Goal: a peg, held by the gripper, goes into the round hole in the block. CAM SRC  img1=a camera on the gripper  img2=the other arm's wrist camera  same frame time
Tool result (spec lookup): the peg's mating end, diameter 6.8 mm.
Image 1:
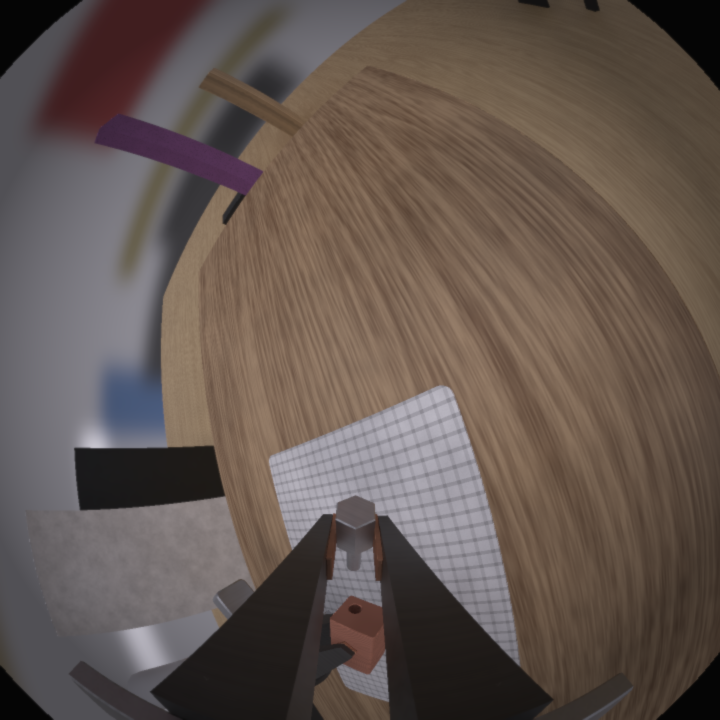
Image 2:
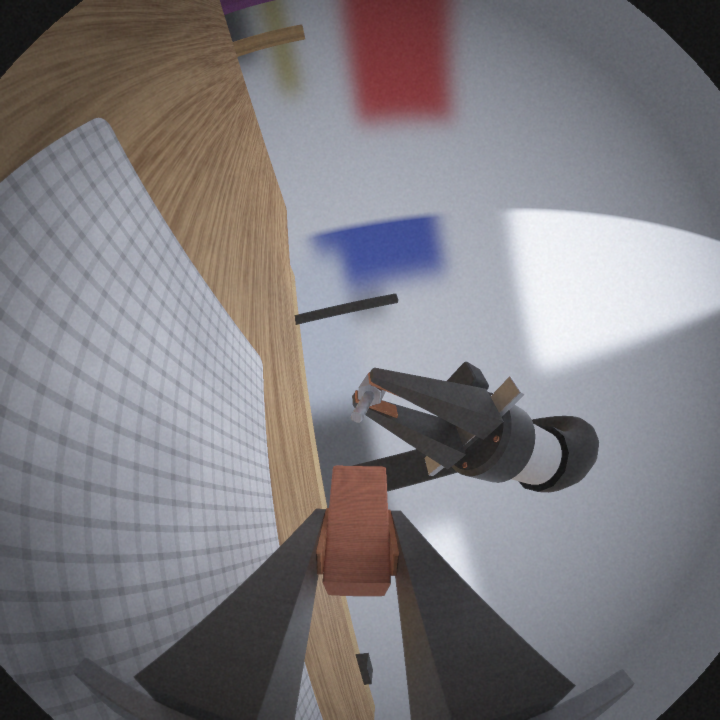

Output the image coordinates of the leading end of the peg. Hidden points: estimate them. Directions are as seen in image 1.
x=353, y=565
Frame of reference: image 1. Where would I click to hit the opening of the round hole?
x=355, y=608
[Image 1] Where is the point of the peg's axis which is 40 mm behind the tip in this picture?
x=355, y=522
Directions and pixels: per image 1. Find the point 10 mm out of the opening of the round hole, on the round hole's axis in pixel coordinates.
x=355, y=598
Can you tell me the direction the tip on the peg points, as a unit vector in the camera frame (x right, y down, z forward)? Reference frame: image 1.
[-0.02, 0.91, 0.42]
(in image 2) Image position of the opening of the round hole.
x=352, y=475
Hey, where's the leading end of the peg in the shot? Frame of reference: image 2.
x=356, y=418
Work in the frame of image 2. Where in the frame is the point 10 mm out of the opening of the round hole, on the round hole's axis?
x=353, y=458
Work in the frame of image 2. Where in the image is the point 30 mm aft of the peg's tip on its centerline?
x=370, y=392
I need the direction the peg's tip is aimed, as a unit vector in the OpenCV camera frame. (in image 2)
[-0.31, 0.40, -0.86]
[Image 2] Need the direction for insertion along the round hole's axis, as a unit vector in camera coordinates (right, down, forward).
[-0.03, 0.57, -0.82]
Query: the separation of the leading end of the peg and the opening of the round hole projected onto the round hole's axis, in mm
37.0 mm
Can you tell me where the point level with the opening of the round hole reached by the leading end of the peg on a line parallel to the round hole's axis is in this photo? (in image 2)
x=354, y=473
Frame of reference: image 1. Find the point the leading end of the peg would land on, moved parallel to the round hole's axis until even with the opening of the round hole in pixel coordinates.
x=352, y=608
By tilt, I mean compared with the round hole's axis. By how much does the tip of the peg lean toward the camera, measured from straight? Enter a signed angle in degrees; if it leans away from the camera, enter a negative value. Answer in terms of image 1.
-19°
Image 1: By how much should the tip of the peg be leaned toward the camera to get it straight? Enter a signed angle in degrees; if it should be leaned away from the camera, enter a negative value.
19°
